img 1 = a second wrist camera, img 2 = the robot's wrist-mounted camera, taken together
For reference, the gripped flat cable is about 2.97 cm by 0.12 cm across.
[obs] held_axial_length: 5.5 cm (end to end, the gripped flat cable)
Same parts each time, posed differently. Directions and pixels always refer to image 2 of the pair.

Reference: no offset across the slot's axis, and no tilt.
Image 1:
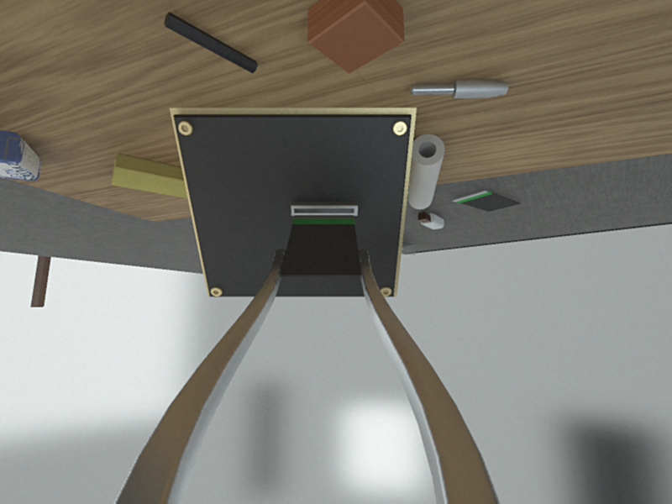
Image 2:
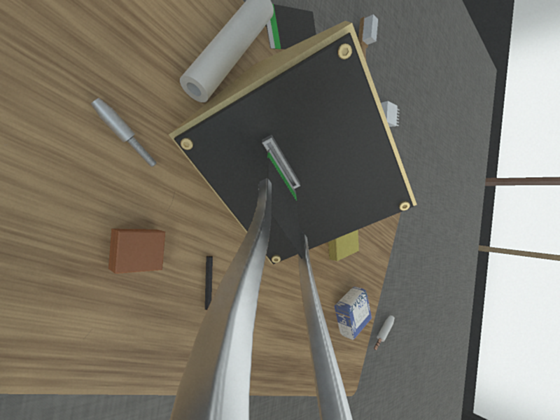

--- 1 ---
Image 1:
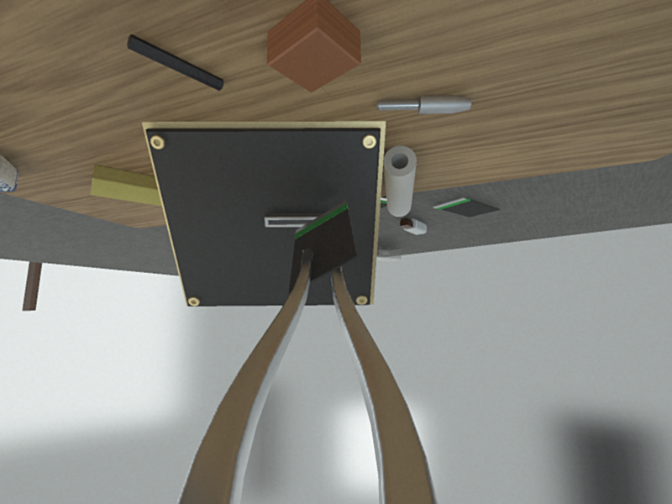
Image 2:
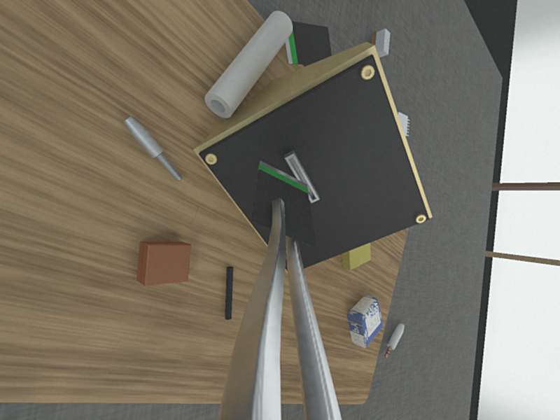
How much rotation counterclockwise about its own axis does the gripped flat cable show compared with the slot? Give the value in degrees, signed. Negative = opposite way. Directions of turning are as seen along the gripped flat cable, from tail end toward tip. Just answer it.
32
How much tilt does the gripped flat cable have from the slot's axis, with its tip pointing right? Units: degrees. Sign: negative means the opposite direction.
1
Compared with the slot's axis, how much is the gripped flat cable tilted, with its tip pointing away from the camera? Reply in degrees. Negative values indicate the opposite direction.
1
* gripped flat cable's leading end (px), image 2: (283, 173)
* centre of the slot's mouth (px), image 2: (302, 180)
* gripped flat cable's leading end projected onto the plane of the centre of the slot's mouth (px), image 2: (283, 168)
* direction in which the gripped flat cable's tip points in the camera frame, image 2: [0.01, -0.54, 0.84]

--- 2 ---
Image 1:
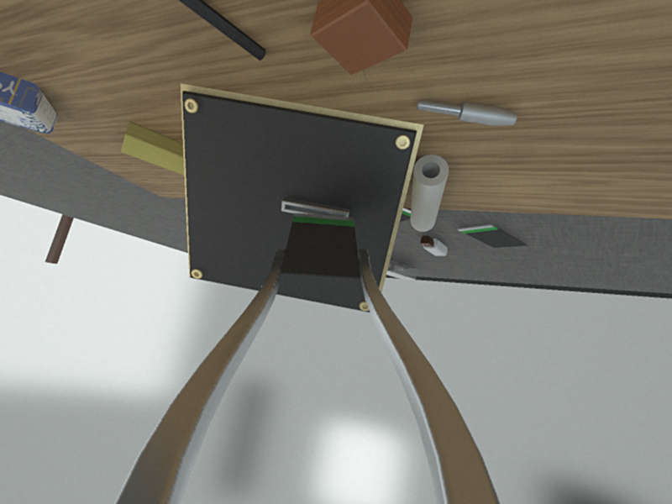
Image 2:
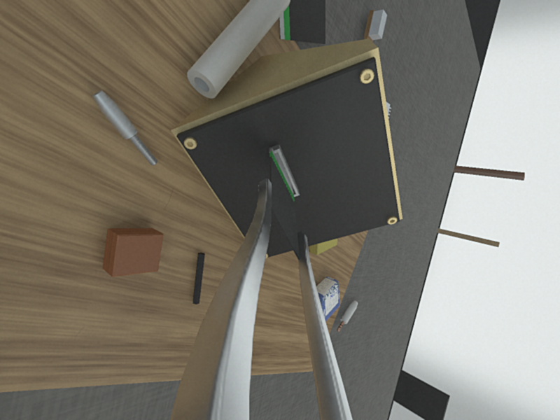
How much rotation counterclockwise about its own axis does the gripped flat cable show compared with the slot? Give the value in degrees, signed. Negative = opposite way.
3
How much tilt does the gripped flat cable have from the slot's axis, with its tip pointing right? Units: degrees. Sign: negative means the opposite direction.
1
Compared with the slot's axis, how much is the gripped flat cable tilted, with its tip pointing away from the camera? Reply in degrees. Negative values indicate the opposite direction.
7
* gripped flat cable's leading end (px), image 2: (282, 171)
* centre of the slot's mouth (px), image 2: (285, 175)
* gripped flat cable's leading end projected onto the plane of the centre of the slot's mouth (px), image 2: (282, 168)
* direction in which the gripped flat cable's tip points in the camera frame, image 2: [-0.01, -0.57, 0.82]
